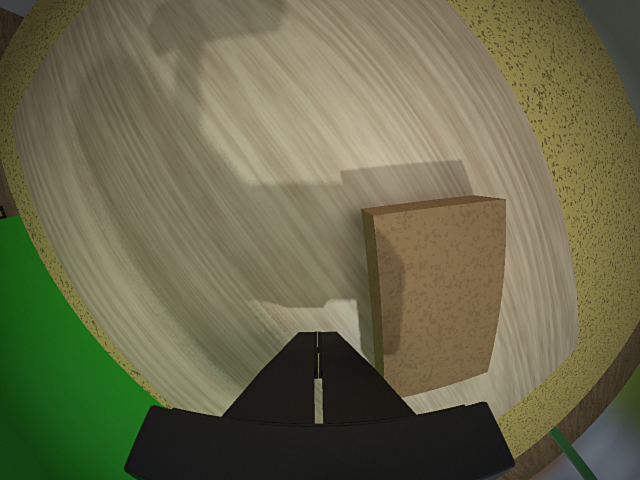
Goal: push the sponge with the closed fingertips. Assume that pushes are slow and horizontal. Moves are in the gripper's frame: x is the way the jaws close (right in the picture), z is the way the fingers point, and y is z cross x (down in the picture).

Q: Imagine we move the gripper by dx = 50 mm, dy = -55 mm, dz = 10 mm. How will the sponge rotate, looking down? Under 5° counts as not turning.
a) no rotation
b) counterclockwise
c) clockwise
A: c

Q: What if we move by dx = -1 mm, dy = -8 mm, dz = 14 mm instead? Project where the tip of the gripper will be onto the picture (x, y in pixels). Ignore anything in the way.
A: [314, 304]

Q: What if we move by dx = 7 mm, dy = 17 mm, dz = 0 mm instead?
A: [331, 357]
